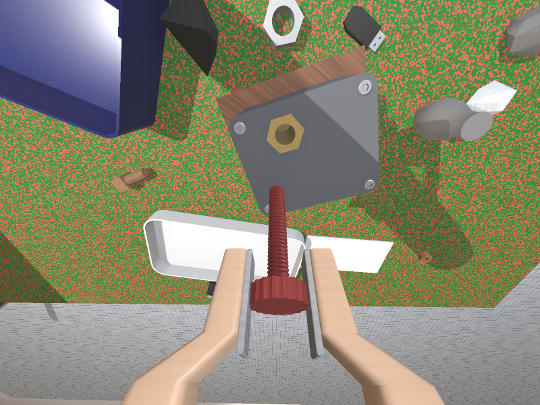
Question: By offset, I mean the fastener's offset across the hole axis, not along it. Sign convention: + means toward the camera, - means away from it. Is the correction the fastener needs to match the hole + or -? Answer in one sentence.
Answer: The correction is +.

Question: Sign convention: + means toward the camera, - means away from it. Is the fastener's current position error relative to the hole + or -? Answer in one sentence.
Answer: The error is -.

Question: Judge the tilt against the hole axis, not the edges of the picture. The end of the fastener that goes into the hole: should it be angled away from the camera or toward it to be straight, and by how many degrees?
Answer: Away from the camera, 16°

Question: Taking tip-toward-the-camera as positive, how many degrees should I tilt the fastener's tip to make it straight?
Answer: -16 degrees

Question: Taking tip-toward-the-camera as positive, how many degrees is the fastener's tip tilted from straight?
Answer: 16 degrees

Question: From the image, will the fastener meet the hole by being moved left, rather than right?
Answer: No
